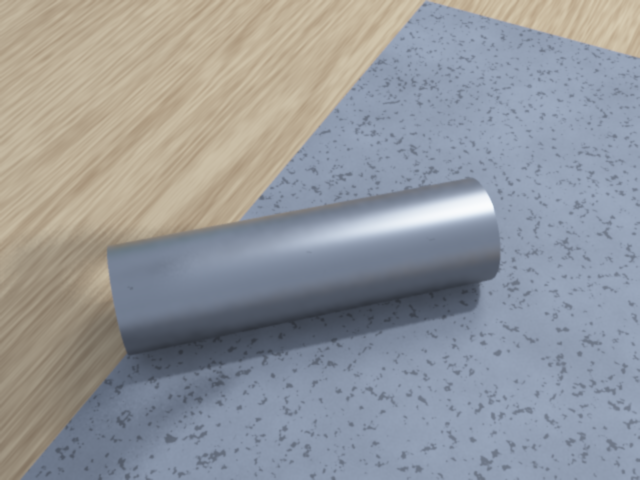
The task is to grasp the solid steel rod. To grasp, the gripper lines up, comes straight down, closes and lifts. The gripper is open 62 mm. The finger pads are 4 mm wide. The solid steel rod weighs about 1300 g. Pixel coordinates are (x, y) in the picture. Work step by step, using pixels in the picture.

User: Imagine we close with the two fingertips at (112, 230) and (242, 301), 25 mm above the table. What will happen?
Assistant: Way in: a finger hits the solid steel rod at (243, 282).
Answer: A finger hits the solid steel rod on the way in.
